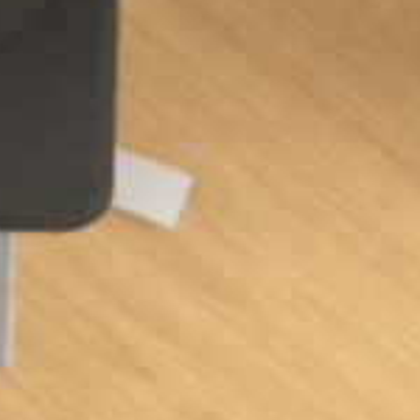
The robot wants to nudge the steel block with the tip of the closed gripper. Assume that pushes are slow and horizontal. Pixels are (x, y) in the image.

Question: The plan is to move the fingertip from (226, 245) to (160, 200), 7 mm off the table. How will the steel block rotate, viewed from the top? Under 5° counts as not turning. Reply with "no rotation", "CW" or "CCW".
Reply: no rotation
